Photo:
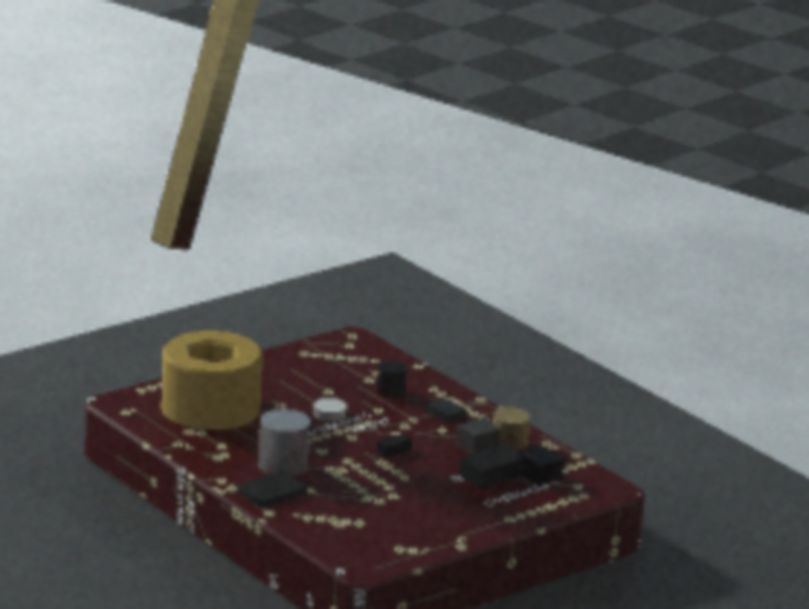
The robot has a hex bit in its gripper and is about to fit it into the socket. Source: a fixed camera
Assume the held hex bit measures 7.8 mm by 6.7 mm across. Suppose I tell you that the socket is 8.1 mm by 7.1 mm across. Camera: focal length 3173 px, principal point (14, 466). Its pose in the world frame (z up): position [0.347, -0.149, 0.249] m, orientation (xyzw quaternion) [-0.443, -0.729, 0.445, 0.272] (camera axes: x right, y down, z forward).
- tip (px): (170, 242)
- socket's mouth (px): (212, 350)
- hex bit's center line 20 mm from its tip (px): (201, 128)
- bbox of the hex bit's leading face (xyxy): [152, 234, 188, 250]
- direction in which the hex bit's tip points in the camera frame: [-0.23, 0.88, 0.42]
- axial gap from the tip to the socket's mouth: 16 mm
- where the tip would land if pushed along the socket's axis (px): (168, 330)

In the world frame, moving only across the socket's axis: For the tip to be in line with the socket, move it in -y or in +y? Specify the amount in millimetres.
10 mm +y

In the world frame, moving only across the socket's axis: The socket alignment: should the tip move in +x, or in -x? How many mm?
4 mm +x

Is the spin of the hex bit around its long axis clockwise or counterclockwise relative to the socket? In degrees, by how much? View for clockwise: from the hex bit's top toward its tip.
Hard to tell from this view: somewhere between 24 degrees clockwise and 4 degrees counterclockwise. A closer look or another angle would help.

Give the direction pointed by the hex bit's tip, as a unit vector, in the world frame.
[0.12, -0.19, -0.97]

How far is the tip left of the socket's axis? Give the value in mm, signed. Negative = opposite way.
7

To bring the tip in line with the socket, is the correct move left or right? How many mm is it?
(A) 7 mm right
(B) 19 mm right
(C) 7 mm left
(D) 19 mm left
A

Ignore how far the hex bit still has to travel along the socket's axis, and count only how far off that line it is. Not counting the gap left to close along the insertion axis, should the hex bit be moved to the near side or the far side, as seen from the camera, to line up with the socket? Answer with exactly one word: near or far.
near

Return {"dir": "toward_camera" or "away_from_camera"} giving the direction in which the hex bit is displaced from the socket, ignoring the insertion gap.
{"dir": "away_from_camera"}

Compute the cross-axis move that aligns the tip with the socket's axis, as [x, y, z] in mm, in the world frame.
[3.7, 9.6, 0.0]

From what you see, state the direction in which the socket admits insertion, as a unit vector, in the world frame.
[0.00, 0.00, -1.00]

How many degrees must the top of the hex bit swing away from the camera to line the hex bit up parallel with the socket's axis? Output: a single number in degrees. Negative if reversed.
-2

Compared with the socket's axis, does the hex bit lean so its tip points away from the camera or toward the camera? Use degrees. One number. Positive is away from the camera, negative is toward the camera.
-2
